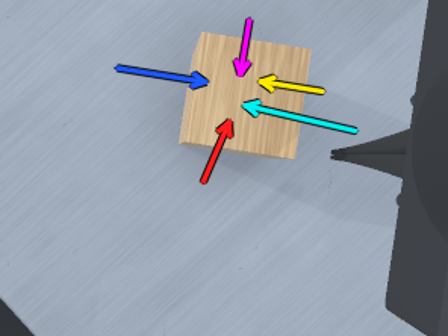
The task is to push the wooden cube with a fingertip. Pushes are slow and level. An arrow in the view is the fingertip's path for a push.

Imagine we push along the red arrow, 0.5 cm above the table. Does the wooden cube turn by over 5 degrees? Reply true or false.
false
